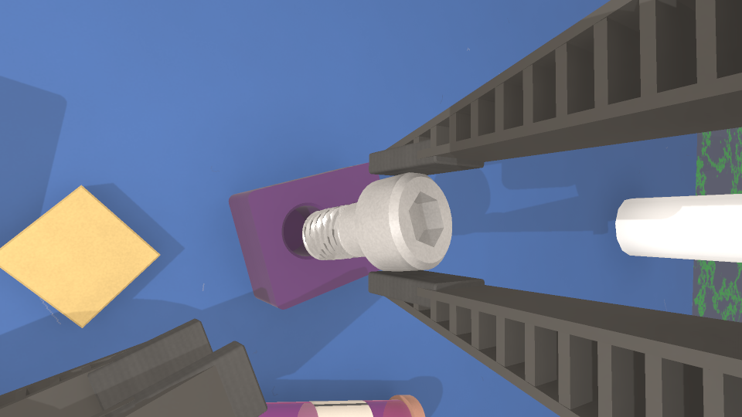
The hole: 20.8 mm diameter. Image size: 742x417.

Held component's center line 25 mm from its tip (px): x=366, y=228

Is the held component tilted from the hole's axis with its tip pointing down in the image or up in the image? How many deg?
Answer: 8 deg down

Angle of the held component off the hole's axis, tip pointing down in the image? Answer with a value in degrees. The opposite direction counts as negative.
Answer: 8
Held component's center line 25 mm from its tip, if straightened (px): x=354, y=237
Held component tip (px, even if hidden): x=321, y=235
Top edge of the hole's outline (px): x=310, y=205

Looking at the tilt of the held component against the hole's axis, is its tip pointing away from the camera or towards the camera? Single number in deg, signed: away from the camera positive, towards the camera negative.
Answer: -12

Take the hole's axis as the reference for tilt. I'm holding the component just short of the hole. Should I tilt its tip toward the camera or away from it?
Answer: Away from the camera.
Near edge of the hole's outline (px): x=284, y=229

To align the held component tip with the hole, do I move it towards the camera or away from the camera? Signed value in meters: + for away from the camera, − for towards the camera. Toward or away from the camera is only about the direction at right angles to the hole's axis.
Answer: -0.0012

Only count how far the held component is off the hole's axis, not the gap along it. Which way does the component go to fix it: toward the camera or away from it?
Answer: Toward the camera, 1.2 mm.
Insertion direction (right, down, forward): [-0.54, 0.02, 0.84]
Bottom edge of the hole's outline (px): x=307, y=256
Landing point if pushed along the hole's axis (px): x=311, y=235
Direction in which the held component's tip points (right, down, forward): [-0.71, 0.14, 0.69]
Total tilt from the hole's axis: 14 deg
